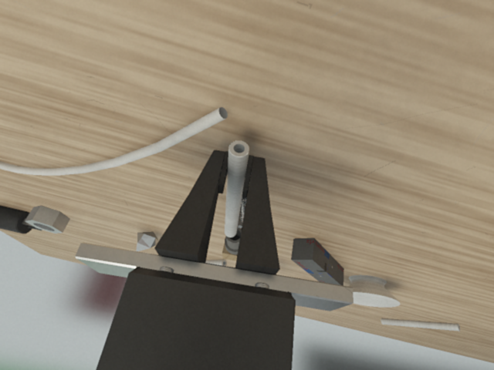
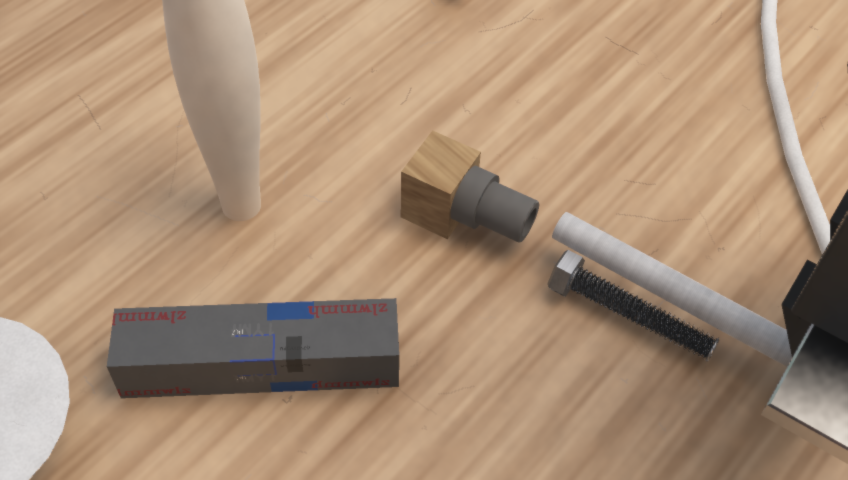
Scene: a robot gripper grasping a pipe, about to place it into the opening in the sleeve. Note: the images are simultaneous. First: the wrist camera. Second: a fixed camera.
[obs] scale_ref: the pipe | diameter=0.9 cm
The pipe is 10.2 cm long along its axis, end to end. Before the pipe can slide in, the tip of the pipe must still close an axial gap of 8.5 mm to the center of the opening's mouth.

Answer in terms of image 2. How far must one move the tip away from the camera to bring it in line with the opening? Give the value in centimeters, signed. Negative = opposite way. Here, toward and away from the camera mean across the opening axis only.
-0.1
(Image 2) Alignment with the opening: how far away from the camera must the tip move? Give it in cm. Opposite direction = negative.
-0.1
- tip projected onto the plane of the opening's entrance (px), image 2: (534, 213)
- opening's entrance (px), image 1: (234, 234)
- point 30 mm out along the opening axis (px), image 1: (233, 219)
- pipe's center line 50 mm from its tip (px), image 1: (233, 201)
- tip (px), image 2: (559, 225)
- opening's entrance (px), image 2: (529, 222)
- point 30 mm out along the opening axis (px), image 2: (621, 264)
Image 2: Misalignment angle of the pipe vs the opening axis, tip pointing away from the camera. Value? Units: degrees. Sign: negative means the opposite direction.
3
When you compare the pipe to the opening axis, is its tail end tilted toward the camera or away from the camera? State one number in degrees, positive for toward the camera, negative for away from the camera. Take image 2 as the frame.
3
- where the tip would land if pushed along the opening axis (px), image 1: (231, 235)
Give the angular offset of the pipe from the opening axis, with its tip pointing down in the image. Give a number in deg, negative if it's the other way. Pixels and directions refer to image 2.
-4
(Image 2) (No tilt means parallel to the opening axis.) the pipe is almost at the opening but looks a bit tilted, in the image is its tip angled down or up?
its tip is angled up.
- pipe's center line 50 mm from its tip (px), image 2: (712, 307)
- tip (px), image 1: (230, 231)
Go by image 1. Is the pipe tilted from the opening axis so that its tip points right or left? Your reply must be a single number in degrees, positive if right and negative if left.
-5
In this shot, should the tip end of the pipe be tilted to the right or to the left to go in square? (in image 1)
It should be tilted to the right.
